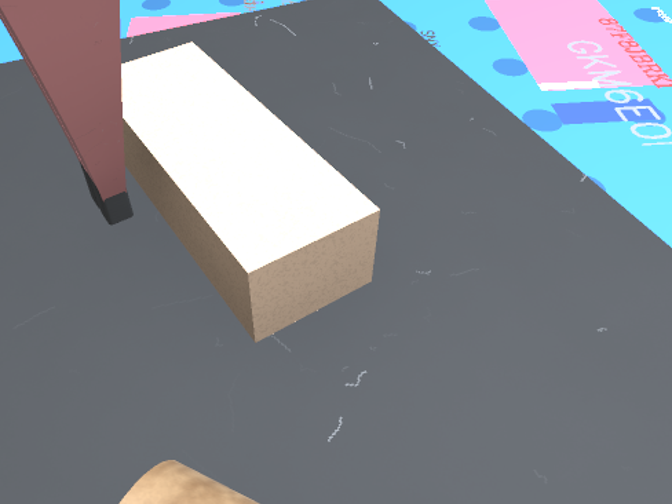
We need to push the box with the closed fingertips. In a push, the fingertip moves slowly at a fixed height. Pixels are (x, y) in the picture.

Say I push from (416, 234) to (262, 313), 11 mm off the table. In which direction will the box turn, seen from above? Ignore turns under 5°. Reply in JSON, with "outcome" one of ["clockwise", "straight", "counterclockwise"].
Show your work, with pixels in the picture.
In the picture, it goes mostly left.
The center of mass is at (219, 169). Projected to the push's height, it's at (220, 181).
The push's line passes below the center of mass.
Pushing left, below the center of mass, turns it clockwise.
Answer: {"outcome": "clockwise"}
